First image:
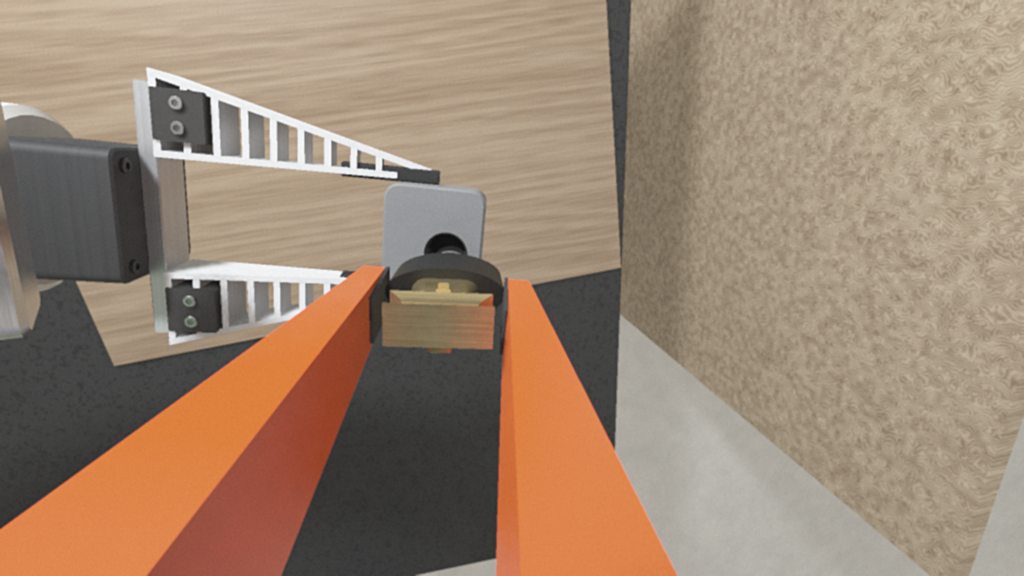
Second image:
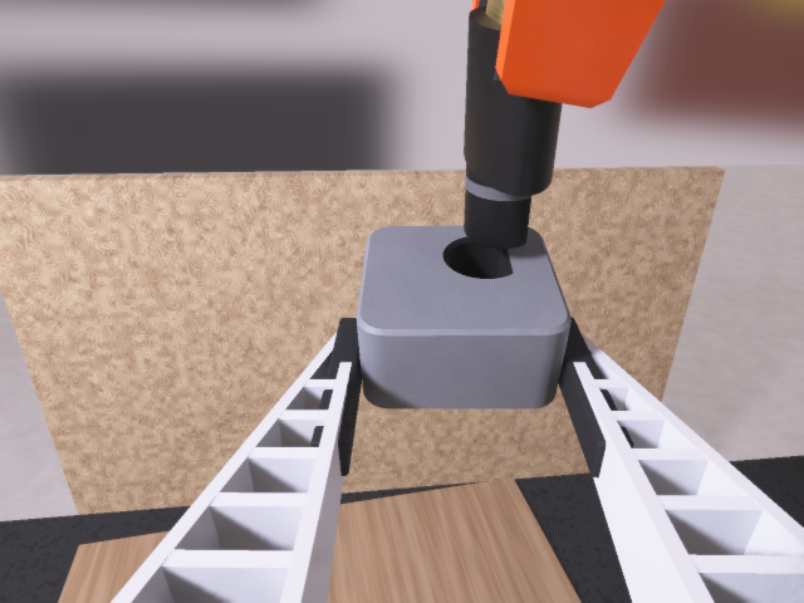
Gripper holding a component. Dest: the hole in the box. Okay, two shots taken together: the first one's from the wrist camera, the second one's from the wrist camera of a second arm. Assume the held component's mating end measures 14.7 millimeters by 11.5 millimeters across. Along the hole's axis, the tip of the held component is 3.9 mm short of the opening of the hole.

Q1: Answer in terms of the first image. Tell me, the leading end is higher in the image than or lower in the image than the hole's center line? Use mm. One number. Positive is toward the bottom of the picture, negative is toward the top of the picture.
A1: 3.6
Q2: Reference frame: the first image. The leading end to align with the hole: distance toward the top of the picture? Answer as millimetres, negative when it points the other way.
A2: 3.6
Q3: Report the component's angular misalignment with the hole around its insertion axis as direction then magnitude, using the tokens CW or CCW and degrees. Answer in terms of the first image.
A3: CCW 2
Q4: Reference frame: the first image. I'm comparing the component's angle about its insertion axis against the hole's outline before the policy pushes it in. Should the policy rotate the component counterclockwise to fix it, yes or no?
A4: No.
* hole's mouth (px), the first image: (445, 254)
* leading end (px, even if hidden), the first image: (451, 265)
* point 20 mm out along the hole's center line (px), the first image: (439, 265)
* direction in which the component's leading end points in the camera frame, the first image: [-0.07, -0.26, 0.96]
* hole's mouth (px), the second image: (483, 255)
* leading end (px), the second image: (499, 232)
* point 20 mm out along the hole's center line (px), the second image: (490, 163)
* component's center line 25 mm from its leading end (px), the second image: (510, 106)
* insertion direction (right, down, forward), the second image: [0.02, 0.80, 0.60]
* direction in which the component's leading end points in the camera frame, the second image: [0.03, 0.82, 0.56]
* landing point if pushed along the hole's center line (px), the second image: (498, 248)
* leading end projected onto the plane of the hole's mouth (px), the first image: (452, 263)
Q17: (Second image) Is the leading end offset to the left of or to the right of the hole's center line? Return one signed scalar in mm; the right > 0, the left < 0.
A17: 2.8
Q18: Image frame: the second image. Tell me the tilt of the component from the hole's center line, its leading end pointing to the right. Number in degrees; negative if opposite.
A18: 1
